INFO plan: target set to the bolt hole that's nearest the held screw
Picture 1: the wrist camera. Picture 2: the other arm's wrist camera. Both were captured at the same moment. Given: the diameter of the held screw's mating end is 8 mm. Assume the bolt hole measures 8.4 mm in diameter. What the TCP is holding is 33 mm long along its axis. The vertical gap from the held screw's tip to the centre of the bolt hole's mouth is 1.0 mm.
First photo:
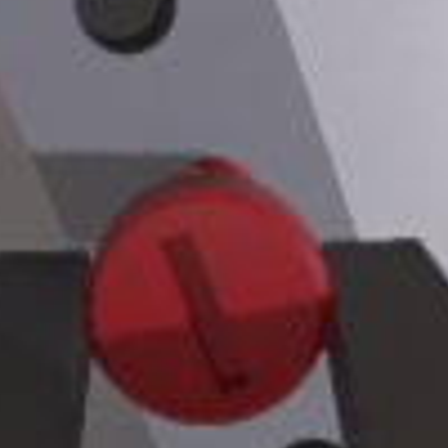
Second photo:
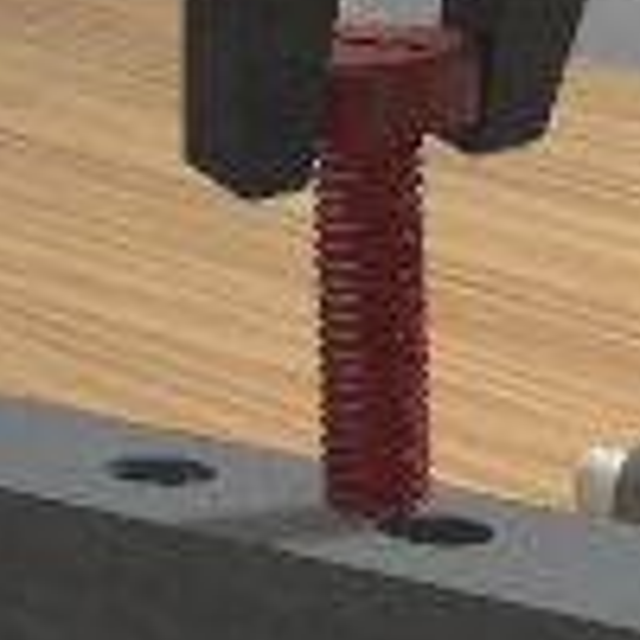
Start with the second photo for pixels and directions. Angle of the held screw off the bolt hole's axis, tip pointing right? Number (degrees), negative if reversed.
+5

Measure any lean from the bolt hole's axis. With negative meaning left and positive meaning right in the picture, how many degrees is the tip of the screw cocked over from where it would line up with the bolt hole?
5°

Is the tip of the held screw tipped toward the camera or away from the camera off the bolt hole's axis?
Away

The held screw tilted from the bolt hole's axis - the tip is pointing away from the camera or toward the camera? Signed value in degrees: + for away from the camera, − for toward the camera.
+5

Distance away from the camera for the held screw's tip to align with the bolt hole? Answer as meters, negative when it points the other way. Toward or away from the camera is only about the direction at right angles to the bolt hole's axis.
-0.003

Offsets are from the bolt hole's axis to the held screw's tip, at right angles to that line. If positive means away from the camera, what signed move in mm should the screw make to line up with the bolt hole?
-3 mm
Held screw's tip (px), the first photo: (213, 200)
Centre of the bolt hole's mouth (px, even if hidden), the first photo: (224, 257)
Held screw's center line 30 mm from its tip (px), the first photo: (206, 300)
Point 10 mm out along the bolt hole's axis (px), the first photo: (240, 288)
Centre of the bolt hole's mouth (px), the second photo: (436, 530)
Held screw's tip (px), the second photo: (377, 499)
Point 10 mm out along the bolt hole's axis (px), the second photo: (446, 389)
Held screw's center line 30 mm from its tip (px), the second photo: (365, 83)
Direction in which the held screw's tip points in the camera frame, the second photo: [0.03, 0.98, 0.21]
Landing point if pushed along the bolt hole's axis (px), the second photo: (376, 513)
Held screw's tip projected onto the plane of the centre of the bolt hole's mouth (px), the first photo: (212, 198)
